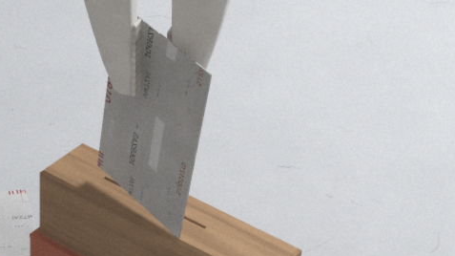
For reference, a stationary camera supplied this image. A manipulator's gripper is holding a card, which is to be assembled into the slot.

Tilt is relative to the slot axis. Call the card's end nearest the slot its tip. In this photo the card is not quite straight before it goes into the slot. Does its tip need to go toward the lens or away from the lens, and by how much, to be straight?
Toward the lens, 5.7°

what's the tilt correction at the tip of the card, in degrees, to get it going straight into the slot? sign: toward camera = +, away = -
+5.7°

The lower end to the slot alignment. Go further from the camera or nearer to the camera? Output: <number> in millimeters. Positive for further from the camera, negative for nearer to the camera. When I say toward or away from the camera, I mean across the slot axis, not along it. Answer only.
4.6

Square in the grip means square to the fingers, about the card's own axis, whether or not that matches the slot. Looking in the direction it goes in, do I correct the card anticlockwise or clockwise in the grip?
anticlockwise

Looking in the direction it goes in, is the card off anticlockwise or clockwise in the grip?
clockwise

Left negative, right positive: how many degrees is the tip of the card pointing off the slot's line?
-4.1°

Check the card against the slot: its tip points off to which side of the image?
Left

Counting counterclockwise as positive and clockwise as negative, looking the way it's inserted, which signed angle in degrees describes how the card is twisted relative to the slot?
-12.4°

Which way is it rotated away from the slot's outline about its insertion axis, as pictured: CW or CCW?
CW
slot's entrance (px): (153, 201)
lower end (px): (137, 200)
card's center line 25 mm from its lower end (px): (144, 157)
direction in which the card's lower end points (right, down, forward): [-0.14, 0.69, 0.71]
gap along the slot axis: 3.4 mm
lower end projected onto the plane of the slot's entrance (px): (137, 207)
